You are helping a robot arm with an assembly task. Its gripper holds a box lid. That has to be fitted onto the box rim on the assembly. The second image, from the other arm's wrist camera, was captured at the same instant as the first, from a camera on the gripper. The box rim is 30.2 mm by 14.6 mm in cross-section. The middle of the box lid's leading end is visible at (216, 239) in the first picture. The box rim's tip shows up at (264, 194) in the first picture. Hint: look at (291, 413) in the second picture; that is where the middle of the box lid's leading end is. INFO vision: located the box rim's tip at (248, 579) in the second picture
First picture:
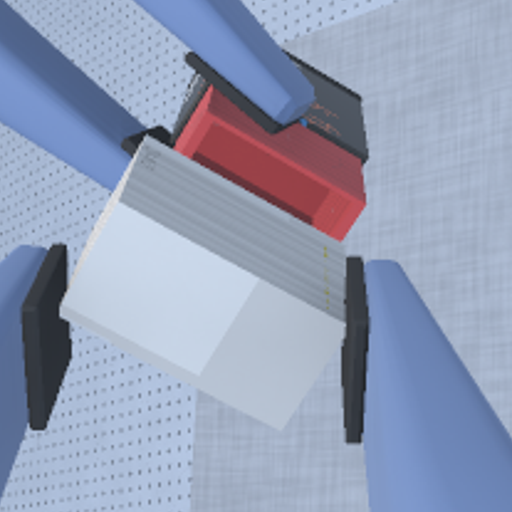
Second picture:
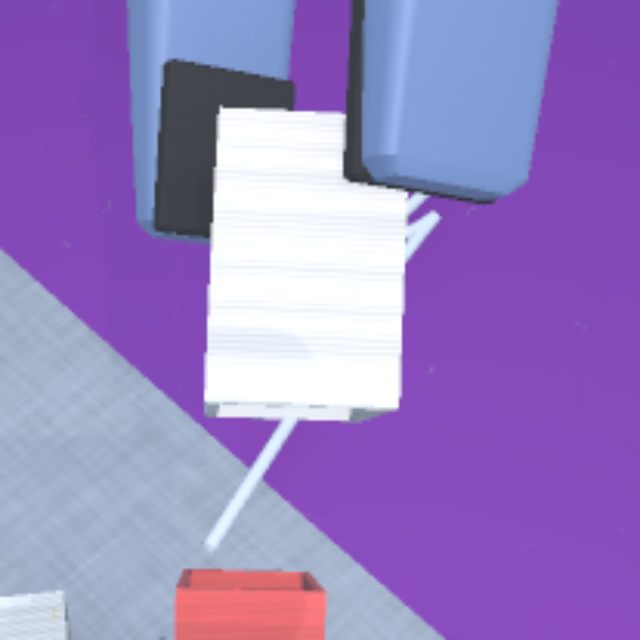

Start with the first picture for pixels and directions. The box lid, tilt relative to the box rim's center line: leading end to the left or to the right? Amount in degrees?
0°
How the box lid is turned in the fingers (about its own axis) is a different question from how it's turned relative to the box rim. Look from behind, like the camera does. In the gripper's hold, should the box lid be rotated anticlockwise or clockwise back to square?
It should be rotated anticlockwise by 28 degrees.
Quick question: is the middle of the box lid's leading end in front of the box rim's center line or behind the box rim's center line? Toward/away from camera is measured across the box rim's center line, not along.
behind
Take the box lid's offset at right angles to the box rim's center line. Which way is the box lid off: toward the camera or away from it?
Away from the camera, 1.5 mm.
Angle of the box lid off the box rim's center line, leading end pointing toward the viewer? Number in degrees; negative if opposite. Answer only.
0
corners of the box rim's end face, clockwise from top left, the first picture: (206, 111), (366, 204), (319, 274), (161, 185)
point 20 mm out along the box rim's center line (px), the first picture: (259, 241)
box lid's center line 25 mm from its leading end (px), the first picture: (203, 311)
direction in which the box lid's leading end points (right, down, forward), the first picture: [-0.08, -0.33, 0.94]
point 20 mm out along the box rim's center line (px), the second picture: (254, 391)
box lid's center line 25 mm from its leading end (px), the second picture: (301, 175)
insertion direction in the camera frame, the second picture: [-0.03, 1.00, 0.05]
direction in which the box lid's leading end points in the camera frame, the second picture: [-0.03, 1.00, 0.05]
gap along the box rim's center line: 17.6 mm
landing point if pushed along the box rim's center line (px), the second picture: (286, 583)
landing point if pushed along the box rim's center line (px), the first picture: (224, 197)
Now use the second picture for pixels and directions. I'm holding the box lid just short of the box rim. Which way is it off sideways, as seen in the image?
Right.
